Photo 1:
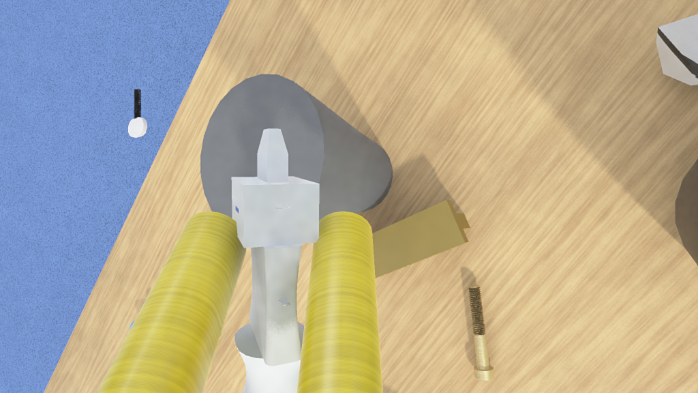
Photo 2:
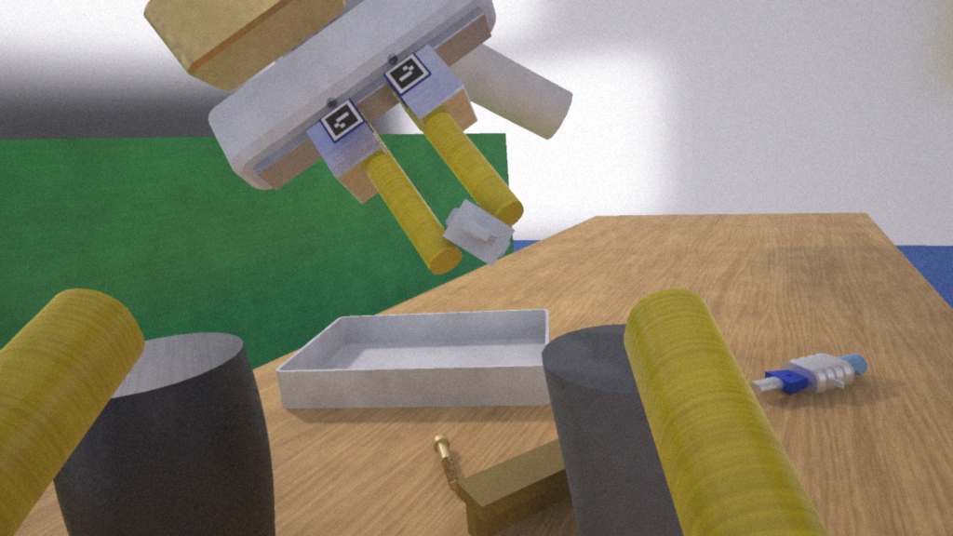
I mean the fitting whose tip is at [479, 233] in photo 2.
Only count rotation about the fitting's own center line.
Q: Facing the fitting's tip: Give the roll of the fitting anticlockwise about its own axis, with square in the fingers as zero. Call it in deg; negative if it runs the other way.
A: 23
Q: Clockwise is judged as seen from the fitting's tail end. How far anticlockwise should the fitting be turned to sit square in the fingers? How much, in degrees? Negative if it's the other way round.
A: 23
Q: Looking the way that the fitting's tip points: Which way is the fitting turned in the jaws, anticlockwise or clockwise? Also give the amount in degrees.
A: 23° clockwise
